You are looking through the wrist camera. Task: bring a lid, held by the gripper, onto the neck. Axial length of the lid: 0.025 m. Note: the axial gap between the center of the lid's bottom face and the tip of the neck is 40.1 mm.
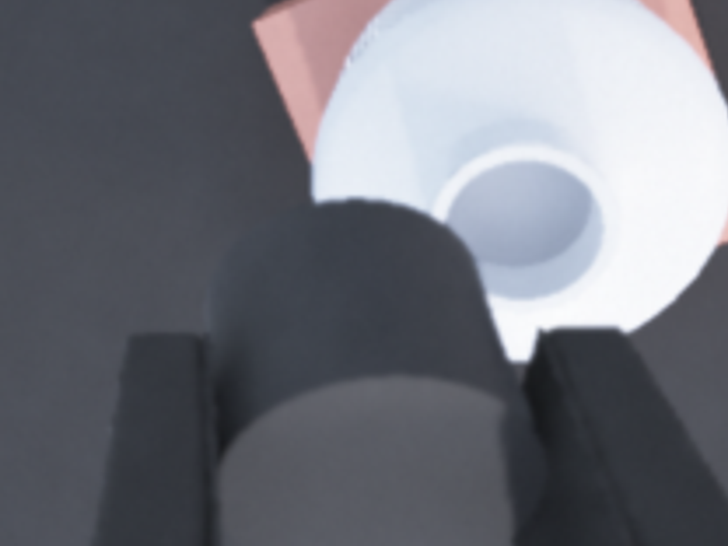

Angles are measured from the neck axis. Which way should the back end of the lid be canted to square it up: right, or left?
It should be canted left.
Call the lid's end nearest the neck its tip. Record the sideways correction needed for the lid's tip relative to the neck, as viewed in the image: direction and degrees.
Right, 11.2°
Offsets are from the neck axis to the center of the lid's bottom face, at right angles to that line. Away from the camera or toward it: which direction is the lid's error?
Toward the camera.
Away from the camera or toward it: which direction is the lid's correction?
Away from the camera.
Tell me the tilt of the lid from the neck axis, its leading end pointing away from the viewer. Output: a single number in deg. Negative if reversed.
-19.5
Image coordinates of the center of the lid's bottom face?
(340, 303)
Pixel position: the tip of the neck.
(522, 231)
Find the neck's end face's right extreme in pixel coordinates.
(619, 231)
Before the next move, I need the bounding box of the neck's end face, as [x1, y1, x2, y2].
[430, 146, 618, 312]
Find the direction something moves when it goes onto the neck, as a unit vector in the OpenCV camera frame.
[0.29, -0.34, 0.90]
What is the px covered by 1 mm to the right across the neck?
7.8
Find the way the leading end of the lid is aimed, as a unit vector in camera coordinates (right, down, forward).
[0.04, -0.62, 0.78]
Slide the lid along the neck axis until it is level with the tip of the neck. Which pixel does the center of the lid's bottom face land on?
(364, 192)
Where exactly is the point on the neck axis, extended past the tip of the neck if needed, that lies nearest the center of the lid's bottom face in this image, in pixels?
(548, 360)
